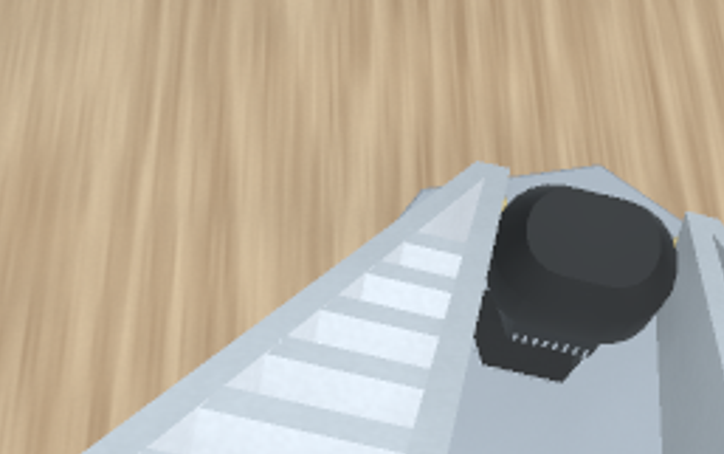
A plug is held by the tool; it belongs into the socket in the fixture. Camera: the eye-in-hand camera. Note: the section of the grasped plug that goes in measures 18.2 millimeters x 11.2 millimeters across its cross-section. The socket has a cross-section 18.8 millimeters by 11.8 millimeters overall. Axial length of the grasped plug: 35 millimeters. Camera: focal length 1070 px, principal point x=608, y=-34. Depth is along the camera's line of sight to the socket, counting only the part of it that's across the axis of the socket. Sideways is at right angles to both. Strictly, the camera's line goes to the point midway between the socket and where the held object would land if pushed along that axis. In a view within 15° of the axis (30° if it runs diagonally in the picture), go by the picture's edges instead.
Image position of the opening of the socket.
x=530, y=336
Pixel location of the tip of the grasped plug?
x=555, y=312
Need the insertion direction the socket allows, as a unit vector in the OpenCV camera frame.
[-0.18, 0.54, 0.82]
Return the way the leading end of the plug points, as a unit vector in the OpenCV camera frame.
[-0.18, 0.54, 0.82]
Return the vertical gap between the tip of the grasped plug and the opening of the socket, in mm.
11 mm
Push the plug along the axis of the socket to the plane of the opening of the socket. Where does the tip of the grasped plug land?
x=546, y=330
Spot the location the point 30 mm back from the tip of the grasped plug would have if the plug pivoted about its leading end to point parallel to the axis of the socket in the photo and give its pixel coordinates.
x=587, y=250
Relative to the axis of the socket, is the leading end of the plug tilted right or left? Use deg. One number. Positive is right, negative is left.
0
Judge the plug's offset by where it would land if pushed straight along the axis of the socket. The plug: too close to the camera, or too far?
Too far
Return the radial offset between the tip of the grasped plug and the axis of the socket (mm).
3 mm
